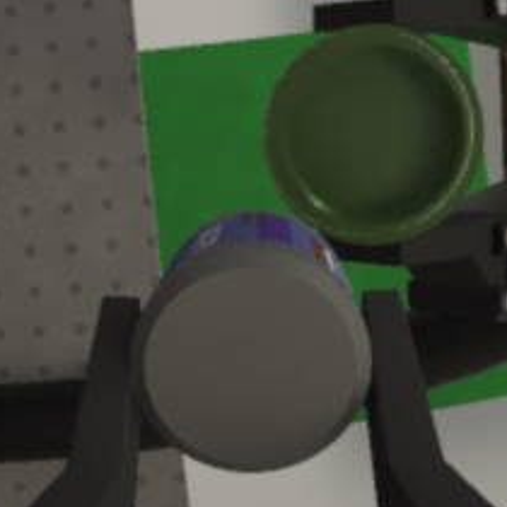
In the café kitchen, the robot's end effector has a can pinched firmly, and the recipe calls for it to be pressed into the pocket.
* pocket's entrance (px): (374, 134)
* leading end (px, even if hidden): (255, 294)
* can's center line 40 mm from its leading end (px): (250, 358)
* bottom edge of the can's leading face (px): (255, 367)
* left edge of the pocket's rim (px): (288, 136)
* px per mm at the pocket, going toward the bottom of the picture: 5.2

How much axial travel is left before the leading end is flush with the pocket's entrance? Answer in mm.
Hard to tell from nearly end-on: roughly 25 to 45 mm. A side view would help.
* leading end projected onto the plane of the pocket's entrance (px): (257, 266)
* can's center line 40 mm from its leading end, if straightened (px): (250, 358)

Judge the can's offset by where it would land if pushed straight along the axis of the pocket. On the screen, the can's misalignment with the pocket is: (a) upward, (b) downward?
(b) downward

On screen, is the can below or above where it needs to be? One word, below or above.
below
